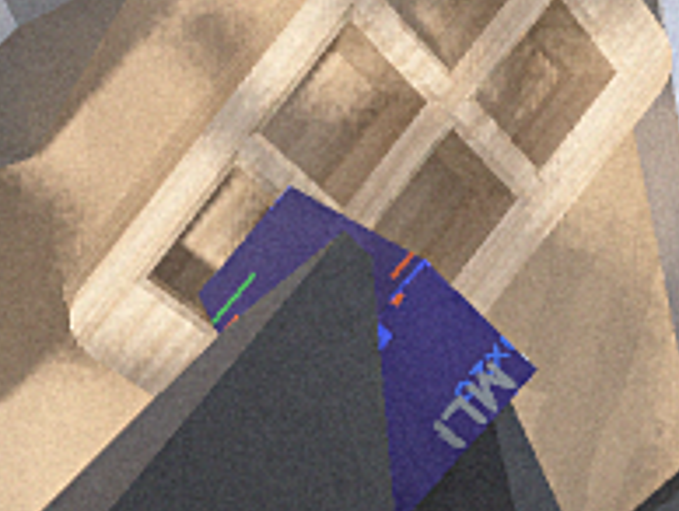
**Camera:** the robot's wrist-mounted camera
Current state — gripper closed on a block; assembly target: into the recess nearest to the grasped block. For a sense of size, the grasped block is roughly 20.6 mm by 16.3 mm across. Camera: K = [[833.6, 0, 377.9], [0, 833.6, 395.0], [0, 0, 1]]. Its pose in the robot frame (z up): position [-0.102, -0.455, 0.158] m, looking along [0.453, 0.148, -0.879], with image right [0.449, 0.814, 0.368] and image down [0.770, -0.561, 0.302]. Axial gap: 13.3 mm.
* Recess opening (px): [238, 258]
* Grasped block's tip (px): [284, 275]
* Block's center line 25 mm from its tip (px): [328, 319]
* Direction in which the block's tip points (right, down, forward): [-0.31, -0.34, 0.88]
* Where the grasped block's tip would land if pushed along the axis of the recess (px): [262, 261]
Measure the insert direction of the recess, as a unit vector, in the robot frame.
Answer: [0.00, 0.00, -1.00]
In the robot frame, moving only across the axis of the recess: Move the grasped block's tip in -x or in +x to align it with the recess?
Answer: -x
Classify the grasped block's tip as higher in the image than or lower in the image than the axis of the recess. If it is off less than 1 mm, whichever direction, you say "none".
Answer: none
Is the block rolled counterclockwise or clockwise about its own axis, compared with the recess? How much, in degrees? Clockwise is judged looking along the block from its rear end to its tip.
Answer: Clockwise, 1°
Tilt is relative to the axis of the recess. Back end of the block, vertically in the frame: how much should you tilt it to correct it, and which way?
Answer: 2°, up
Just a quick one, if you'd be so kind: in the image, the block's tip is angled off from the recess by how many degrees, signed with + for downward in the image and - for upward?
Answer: -2°
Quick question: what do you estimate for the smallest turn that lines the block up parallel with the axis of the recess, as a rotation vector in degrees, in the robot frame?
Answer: [-4, 0, 0]
